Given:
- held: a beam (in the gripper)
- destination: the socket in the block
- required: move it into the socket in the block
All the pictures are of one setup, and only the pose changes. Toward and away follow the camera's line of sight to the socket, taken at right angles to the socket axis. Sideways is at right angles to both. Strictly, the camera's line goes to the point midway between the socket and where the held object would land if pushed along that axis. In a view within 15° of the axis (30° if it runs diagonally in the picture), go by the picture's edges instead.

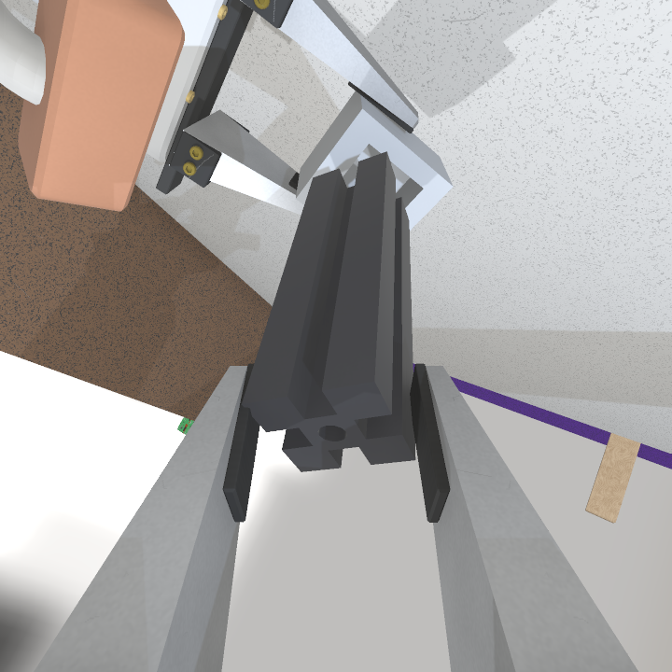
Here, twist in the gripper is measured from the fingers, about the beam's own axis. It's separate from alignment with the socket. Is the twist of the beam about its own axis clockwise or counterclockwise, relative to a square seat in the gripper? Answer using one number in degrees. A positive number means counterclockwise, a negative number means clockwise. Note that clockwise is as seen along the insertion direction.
22
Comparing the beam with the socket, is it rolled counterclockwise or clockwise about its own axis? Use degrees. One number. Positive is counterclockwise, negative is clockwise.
-31
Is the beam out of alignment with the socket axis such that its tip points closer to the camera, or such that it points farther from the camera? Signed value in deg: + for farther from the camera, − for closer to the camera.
-1
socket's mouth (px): (373, 194)

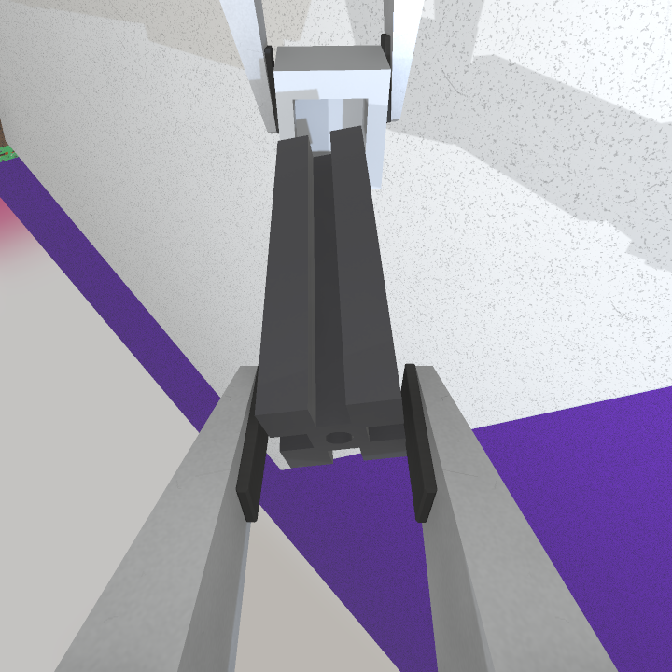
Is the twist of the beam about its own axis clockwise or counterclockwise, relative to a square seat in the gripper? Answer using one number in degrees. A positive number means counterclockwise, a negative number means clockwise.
10
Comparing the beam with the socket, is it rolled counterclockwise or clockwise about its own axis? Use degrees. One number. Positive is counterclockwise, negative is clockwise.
10
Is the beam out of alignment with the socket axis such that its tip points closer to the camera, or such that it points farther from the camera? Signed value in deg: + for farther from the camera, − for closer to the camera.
-5
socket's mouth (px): (330, 137)

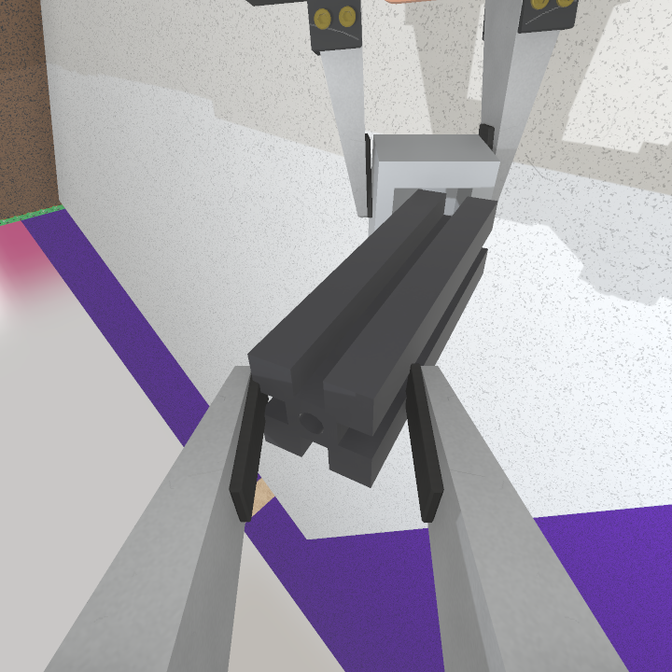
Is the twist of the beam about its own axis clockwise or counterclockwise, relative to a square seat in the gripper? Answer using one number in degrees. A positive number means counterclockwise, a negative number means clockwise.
2
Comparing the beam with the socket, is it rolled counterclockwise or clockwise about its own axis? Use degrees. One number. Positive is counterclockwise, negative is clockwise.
2
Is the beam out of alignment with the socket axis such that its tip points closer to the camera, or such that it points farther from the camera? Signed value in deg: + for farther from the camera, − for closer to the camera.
15
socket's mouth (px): (428, 224)

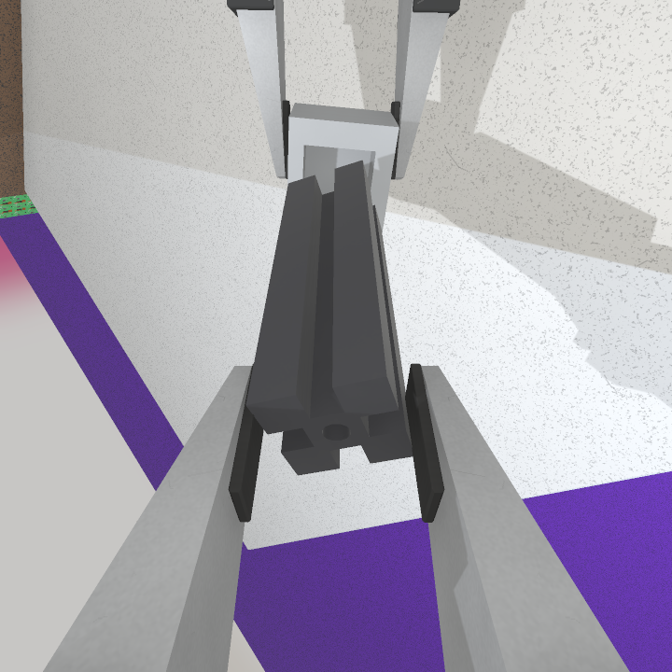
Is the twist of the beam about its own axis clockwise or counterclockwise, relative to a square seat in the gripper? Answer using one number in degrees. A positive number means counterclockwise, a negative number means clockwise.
18
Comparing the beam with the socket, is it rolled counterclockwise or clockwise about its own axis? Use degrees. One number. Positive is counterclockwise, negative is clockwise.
23
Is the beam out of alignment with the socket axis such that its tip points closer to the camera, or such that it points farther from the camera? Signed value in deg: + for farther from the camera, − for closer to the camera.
-6
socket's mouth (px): (336, 184)

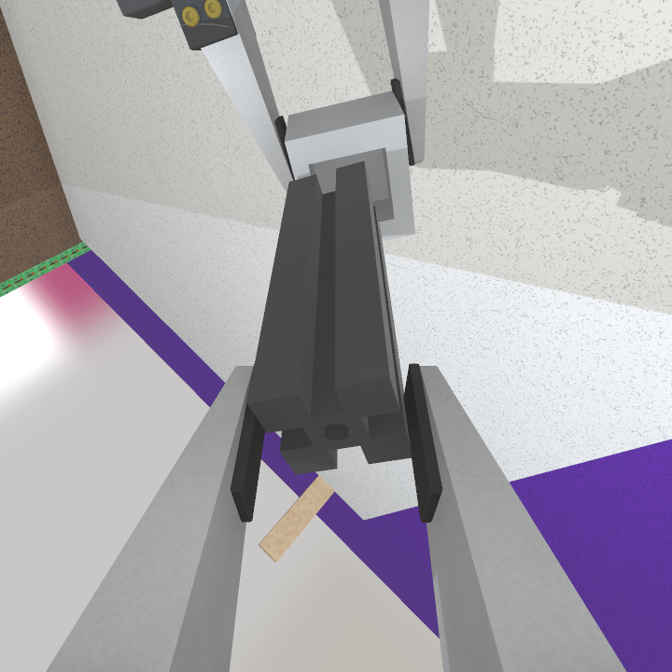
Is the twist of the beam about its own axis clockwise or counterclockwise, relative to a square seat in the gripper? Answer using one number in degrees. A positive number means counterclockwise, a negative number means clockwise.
16
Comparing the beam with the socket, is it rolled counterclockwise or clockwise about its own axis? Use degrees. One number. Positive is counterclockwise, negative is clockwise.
4
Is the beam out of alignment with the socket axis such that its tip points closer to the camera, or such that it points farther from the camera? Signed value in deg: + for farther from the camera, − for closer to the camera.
0
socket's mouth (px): (353, 193)

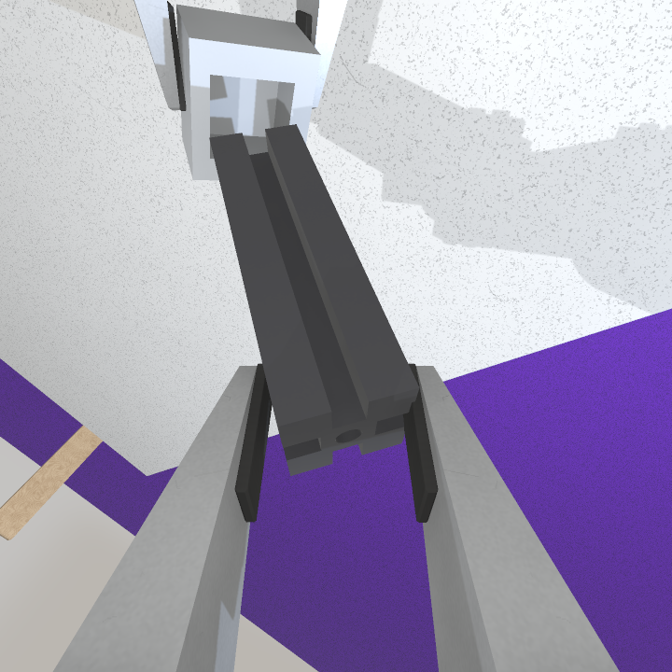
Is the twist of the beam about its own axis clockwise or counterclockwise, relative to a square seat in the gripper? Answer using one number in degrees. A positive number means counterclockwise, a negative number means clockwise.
0
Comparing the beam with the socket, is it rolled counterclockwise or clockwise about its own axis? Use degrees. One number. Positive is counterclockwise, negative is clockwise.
14
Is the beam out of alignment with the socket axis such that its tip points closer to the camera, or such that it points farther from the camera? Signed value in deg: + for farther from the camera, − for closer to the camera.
0
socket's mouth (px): (251, 122)

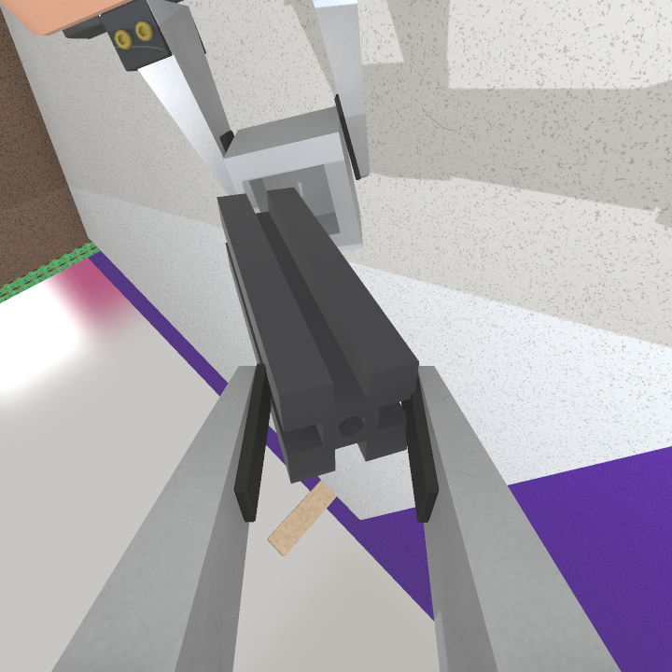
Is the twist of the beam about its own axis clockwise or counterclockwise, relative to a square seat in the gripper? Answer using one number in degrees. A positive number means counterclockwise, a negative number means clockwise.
1
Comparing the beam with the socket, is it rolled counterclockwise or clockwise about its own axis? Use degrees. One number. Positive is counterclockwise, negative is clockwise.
-13
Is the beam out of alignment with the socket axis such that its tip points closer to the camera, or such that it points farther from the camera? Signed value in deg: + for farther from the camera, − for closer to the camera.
9
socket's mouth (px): (296, 208)

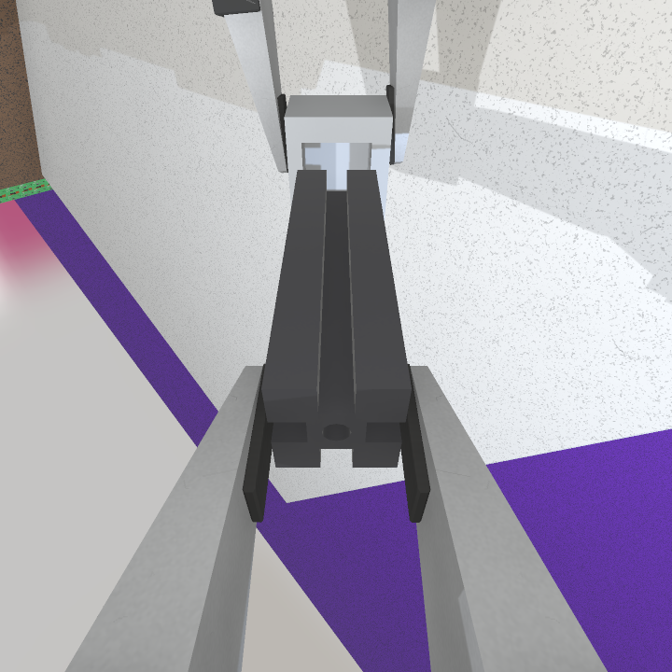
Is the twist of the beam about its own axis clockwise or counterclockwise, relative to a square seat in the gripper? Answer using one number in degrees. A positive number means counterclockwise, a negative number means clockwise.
0
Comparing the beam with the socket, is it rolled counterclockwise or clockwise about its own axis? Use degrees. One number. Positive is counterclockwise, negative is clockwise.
0
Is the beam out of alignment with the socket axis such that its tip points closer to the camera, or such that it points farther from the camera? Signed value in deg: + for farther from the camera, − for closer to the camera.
0
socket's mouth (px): (336, 177)
